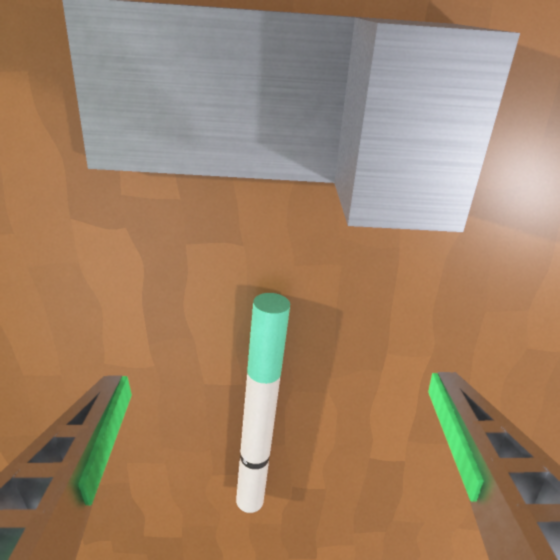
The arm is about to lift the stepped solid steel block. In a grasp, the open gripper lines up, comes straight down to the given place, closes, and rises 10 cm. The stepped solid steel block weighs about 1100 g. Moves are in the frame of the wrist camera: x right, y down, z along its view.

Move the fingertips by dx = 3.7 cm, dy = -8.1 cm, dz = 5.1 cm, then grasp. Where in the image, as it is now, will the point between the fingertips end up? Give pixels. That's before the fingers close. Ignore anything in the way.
(390, 111)

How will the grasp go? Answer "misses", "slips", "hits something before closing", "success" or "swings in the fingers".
success

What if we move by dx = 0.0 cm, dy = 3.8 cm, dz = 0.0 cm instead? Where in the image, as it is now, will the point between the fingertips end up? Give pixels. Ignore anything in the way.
(280, 548)

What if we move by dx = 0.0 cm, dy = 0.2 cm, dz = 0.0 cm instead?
(280, 394)

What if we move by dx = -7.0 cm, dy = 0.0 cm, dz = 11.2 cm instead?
(129, 331)

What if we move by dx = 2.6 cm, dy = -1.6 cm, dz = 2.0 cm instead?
(373, 307)

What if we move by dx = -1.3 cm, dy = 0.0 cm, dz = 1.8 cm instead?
(231, 368)

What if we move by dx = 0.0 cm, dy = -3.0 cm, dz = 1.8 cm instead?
(280, 255)

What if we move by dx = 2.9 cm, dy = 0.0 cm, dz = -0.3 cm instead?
(408, 386)
